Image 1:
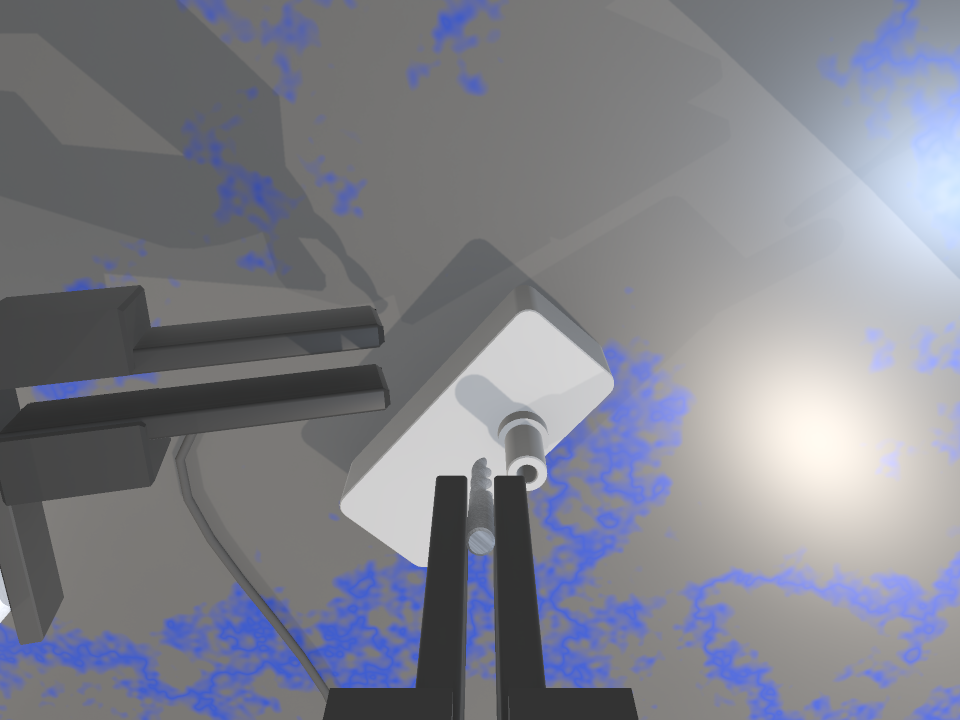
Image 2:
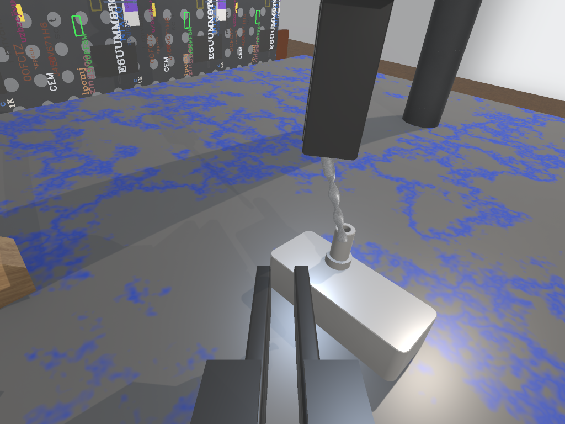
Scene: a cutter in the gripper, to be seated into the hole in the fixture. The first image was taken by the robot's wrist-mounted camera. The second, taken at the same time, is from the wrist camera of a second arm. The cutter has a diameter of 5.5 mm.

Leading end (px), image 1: [481, 466]
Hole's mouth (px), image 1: [526, 474]
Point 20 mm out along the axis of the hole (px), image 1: [531, 514]
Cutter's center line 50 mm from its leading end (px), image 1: [480, 511]
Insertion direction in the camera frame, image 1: [0.00, -0.38, 0.93]
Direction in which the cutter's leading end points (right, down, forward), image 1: [0.00, -0.05, 1.00]
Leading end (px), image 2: [342, 240]
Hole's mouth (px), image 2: [345, 228]
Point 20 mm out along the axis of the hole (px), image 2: [352, 198]
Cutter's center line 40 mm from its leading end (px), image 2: [330, 175]
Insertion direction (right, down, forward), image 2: [-0.09, 0.82, 0.57]
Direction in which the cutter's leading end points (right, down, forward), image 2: [0.24, 0.81, 0.54]
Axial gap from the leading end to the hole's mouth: 1.0 mm
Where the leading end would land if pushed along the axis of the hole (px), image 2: [342, 242]
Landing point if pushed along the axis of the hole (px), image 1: [481, 464]
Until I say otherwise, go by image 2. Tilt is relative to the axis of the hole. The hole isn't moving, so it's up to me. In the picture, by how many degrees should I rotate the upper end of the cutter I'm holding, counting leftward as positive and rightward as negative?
-18°
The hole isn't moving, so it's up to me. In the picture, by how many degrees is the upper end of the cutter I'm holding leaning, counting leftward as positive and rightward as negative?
18°
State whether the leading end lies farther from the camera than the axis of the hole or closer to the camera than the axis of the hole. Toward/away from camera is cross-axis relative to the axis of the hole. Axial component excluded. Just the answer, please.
Closer
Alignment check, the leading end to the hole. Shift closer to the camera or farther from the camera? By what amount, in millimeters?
Farther, 13.0 mm
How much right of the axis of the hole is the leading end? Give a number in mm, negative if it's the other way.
0.0
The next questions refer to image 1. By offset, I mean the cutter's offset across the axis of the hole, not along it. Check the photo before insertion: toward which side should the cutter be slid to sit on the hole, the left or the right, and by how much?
The right, 12.5 mm
